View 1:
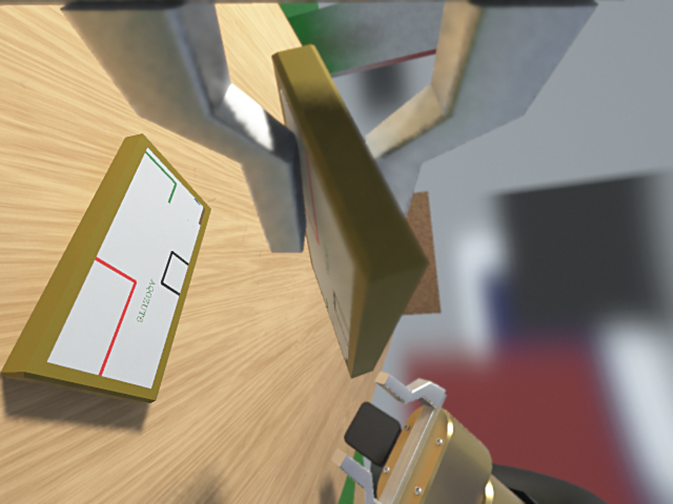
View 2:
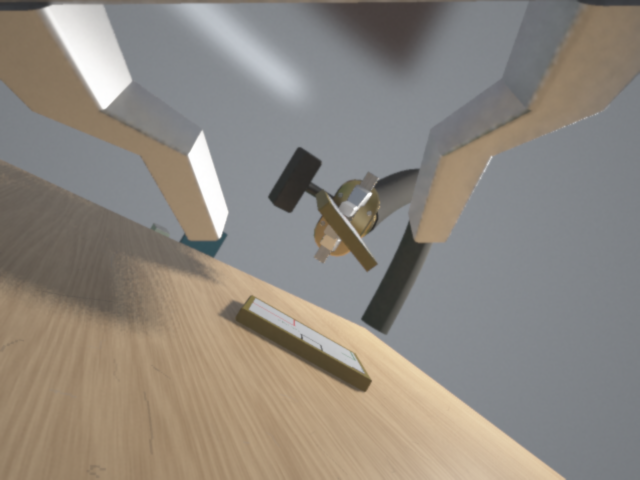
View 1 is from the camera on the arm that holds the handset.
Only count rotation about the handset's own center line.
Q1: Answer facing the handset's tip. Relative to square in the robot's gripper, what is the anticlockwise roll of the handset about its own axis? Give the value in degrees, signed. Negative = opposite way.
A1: -20
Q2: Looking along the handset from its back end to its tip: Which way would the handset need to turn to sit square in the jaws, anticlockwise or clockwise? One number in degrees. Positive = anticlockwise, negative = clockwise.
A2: -20
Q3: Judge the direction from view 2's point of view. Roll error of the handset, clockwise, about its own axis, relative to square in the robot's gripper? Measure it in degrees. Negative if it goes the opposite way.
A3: 20
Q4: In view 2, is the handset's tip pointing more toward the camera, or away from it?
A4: Toward
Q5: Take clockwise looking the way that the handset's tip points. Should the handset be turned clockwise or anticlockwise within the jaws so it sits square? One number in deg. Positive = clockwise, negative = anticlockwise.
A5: 20
